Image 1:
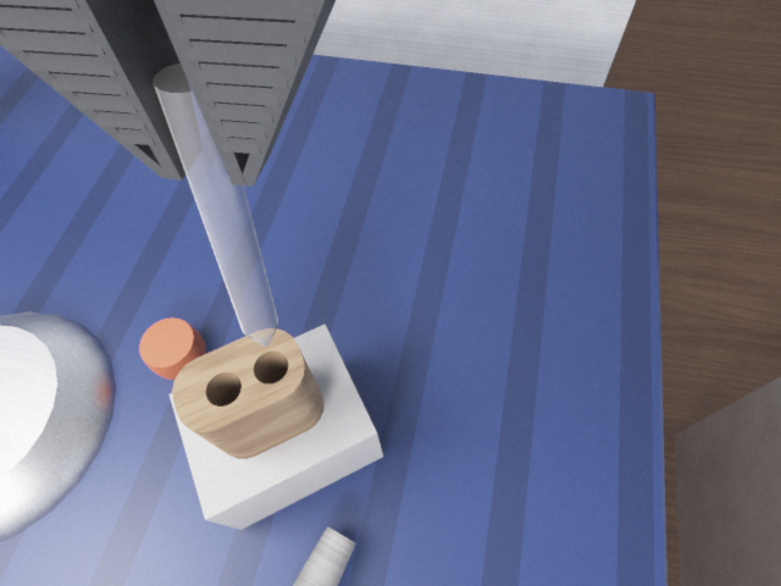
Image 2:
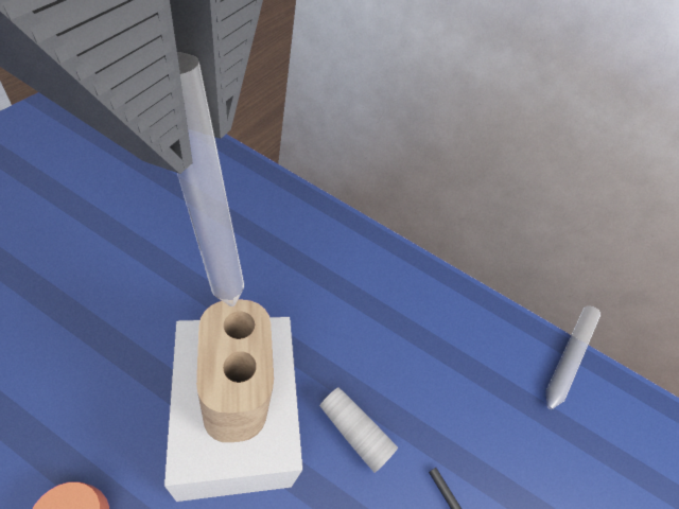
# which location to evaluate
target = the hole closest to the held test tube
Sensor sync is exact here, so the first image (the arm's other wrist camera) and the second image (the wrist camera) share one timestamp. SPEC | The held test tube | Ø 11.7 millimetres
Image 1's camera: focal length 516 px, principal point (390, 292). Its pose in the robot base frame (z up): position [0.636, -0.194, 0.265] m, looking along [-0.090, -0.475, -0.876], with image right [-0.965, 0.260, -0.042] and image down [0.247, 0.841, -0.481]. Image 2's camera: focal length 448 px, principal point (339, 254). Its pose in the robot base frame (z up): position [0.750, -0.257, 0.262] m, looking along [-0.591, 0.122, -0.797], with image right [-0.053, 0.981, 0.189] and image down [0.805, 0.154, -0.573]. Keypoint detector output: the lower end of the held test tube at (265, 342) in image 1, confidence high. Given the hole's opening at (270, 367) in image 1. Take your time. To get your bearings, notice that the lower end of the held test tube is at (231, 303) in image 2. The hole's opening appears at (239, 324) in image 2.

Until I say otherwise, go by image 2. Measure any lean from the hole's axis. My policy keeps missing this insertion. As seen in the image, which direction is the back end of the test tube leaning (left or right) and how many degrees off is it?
Left, 8 degrees
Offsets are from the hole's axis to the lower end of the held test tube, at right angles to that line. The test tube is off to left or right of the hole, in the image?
Left
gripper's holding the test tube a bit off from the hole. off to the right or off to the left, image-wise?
to the left
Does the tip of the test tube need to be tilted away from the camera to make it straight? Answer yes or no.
yes
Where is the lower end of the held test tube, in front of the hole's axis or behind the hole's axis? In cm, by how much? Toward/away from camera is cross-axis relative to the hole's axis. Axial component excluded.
0.3 cm behind
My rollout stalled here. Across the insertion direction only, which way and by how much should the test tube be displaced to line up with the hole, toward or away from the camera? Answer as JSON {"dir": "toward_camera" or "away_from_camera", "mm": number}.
{"dir": "toward_camera", "mm": 3}
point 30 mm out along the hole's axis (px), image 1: (246, 332)
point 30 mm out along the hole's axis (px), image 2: (240, 286)
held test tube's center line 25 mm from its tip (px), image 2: (221, 260)
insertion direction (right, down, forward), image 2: [-0.19, 0.57, 0.80]
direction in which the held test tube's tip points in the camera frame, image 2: [-0.03, 0.67, 0.74]
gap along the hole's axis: 1.3 cm
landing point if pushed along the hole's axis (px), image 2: (232, 319)
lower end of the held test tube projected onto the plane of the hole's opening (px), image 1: (275, 357)
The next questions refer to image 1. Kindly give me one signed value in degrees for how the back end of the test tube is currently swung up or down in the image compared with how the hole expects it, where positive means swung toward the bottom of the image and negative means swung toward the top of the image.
-11°
